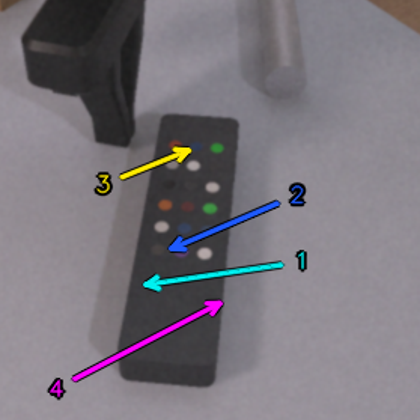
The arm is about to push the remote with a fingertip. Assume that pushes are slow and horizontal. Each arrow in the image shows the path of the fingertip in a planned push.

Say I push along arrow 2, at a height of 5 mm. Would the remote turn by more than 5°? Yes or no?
No
